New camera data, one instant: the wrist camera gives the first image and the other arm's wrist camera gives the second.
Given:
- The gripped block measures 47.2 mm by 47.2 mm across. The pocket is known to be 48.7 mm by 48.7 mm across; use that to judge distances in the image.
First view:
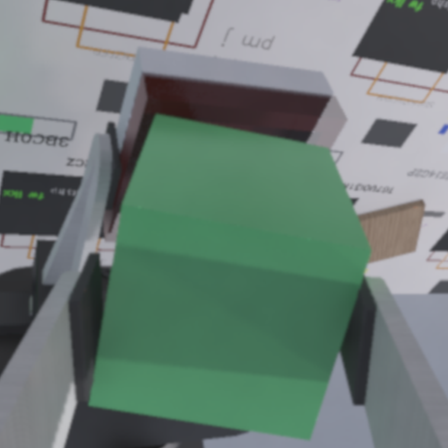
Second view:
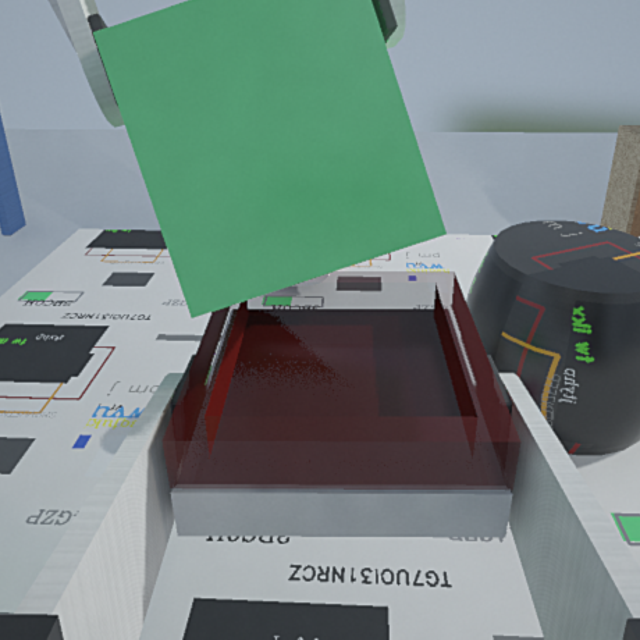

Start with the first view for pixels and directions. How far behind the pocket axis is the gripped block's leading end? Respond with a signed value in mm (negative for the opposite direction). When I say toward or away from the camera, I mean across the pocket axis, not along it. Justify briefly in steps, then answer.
The first view: leading end at [225, 208], pocket at [221, 183]
The second view: leading end at [322, 261], pocket at [340, 337]
Let g be the gap along the axis, d the offset away from the first view's camera, and s the offset to the right in the first view
s ≈ -0.8 mm
In the first view it looks 7.2 mm out along the axis: 0.77 g + 0.64 d = 7.2
In the second view it looks 16.1 mm out along the axis: 0.82 g - 0.51 d + 0.26 s = 16.1
Solving: g = 15.4 mm, d = -7.3 mm
Answer: -7.3
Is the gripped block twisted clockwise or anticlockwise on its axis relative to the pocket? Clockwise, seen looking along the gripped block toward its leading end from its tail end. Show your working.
Across its leading end, its midline runs from [142, 193] to [307, 223]
Matched to the pocket, that would run from [143, 188] to [305, 228]
So it's rolled about 4° anticlockwise
Answer: Anticlockwise
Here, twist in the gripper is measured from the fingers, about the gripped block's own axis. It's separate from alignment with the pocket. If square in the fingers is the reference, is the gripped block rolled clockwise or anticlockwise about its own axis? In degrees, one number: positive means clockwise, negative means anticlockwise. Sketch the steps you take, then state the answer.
Across its leading end, its midline runs from [142, 193] to [307, 223]
Square in the fingers, that would run from [141, 207] to [309, 210]
So it's rolled about 10° clockwise
Answer: 10
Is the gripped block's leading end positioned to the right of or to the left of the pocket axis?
Left
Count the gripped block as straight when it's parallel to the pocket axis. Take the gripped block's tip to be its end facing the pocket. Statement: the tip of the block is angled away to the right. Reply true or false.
true
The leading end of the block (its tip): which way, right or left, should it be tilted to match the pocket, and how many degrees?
Left, 7°
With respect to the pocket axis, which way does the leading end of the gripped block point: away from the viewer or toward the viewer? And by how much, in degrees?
26° away
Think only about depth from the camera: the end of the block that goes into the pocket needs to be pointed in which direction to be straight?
Toward the camera
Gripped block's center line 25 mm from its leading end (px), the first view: [224, 256]
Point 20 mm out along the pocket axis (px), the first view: [235, 235]
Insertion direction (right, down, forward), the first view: [-0.22, -0.67, 0.71]
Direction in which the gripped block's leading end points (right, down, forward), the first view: [-0.01, -0.33, 0.95]
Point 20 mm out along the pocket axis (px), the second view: [340, 254]
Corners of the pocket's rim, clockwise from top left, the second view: [246, 282], [435, 282], [477, 417], [204, 416]
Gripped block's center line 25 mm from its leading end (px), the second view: [285, 151]
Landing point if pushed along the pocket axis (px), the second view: [322, 321]
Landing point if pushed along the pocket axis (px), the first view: [215, 168]
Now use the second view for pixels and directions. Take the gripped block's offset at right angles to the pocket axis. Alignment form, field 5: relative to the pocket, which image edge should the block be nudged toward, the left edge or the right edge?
Right edge
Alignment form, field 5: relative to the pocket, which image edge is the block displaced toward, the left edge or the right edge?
Left edge
